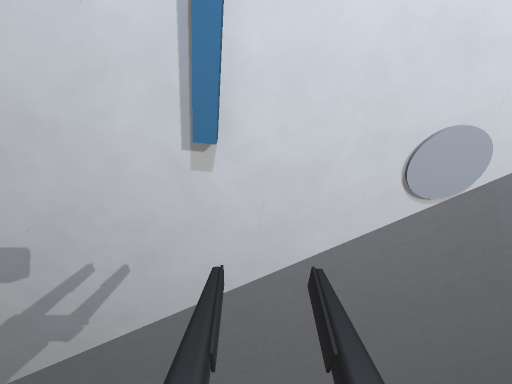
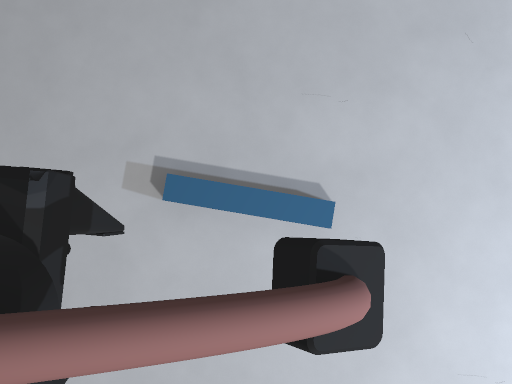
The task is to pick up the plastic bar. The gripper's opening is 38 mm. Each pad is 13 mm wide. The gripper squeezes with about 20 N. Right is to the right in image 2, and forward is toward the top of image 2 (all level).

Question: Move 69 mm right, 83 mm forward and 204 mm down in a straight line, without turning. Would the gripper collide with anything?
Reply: Yes.
